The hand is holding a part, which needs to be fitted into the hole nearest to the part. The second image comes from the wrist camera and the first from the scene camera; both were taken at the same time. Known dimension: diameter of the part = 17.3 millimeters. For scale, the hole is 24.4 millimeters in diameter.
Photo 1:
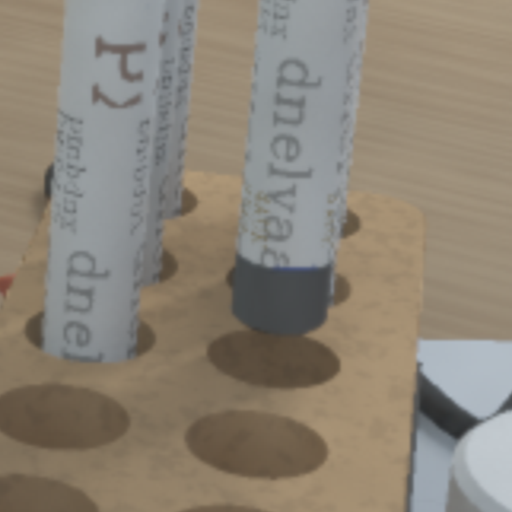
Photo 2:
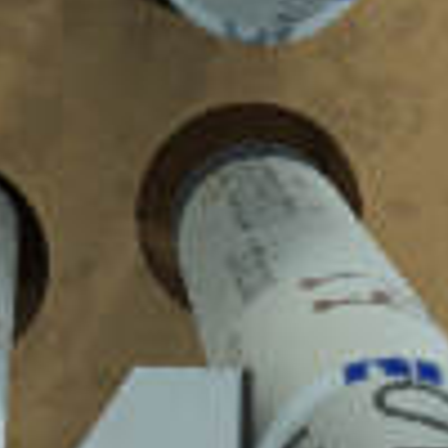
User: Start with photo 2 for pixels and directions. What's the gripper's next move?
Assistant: It's lined up and straight, so push it straight in.
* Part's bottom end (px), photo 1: (278, 317)
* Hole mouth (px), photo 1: (273, 358)
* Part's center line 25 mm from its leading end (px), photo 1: (291, 189)
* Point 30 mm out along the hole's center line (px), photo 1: (289, 206)
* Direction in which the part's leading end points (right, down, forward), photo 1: [-0.05, 0.94, 0.34]
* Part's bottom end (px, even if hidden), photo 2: (255, 222)
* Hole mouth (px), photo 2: (249, 215)
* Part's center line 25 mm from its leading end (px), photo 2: (275, 263)
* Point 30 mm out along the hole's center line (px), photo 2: (273, 262)
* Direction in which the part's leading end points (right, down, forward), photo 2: [-0.03, -0.19, 0.98]
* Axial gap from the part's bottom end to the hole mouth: 8 mm
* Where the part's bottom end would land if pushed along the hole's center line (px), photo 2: (249, 211)
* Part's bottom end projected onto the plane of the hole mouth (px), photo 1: (274, 357)
